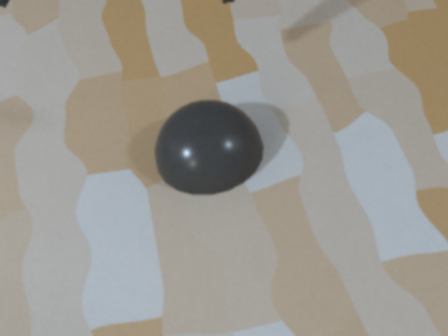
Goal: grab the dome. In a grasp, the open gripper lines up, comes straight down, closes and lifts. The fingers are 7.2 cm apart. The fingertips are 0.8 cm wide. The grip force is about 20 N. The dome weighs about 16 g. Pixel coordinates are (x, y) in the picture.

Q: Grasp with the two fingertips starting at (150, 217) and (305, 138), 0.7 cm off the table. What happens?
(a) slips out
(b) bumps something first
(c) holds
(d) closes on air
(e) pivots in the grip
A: a
